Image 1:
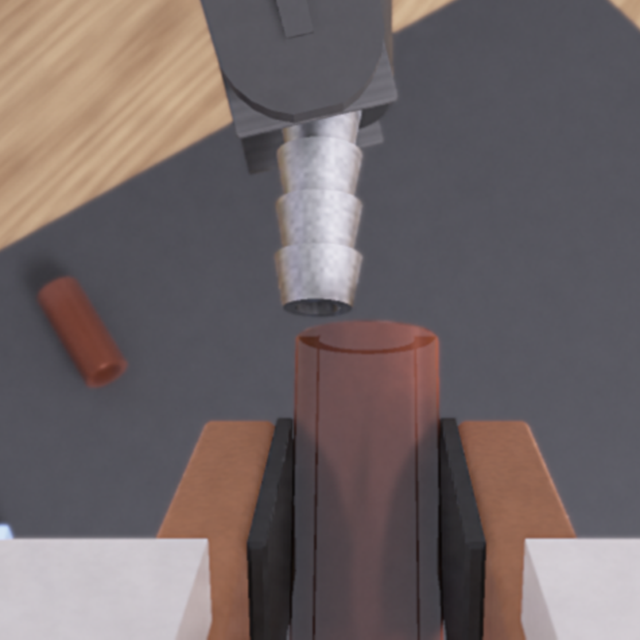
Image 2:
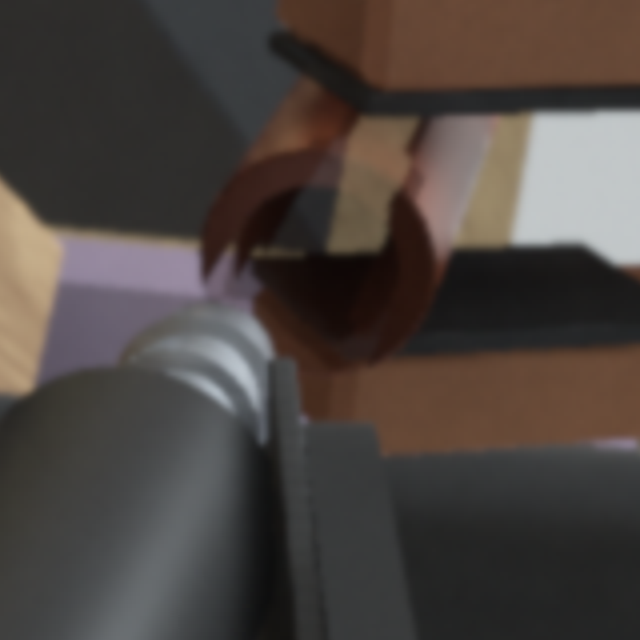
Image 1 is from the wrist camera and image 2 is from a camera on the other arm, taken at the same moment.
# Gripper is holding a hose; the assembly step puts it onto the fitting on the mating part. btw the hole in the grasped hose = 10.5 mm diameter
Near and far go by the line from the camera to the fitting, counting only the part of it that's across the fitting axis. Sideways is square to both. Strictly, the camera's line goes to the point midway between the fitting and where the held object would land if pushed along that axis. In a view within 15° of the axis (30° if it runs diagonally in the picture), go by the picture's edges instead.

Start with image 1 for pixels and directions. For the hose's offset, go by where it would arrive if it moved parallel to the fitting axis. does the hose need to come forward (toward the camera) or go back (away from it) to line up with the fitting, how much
back, 5 mm
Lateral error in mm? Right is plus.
5 mm
